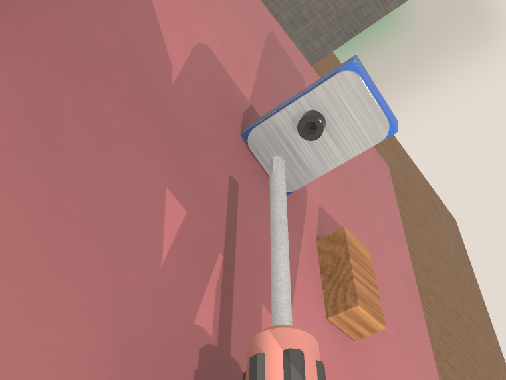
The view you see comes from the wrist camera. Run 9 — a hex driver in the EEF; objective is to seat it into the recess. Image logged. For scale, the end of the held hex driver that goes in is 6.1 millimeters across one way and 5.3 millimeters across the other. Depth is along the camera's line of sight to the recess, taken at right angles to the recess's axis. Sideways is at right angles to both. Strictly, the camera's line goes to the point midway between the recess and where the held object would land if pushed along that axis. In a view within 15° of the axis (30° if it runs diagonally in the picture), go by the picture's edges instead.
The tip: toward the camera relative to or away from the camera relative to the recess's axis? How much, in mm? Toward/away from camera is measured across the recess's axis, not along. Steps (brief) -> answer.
Tip at [277, 161], recess at [310, 128]
Gap along the axis ≈ 27.8 mm
Pushed straight in, it lands at [290, 139]
Its miss has a component of 19.1 px away from the camera
Scale that way ≈ 2.17 px/mm
Offset = 19.1 / 2.17 = 8.8 mm
Answer: away, 8.8 mm

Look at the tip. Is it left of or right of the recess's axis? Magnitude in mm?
left, 5.4 mm

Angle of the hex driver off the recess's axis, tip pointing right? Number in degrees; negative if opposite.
-19

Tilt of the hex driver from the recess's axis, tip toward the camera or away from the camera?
toward

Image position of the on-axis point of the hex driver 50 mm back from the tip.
[279, 256]

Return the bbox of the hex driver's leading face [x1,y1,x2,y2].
[269, 155, 284, 166]

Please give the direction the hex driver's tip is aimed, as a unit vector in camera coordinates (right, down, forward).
[-0.02, -0.69, 0.72]

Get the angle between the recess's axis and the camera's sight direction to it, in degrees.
19°

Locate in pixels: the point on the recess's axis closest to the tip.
[299, 149]
